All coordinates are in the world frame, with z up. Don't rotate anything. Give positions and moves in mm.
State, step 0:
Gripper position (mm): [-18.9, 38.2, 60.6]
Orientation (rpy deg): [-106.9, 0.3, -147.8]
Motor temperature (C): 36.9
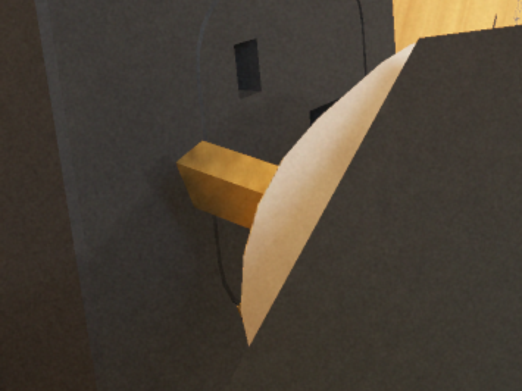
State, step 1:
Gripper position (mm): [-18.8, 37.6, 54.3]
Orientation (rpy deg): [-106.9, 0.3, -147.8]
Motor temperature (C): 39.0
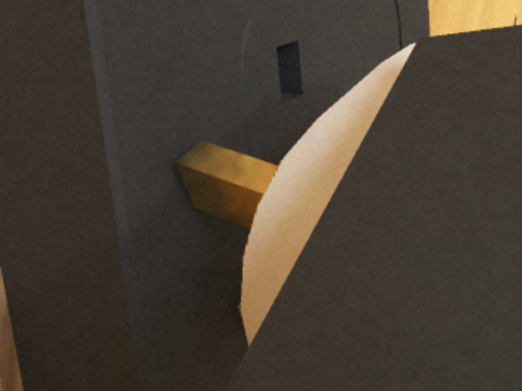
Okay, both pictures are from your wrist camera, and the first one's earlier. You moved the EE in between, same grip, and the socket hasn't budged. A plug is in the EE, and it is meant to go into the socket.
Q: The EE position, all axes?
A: [-18.8, 37.6, 54.3]
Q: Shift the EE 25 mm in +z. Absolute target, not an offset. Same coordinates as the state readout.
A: [-18.8, 37.6, 79.3]
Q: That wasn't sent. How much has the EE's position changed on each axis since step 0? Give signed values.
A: [0.1, -0.6, -6.3]
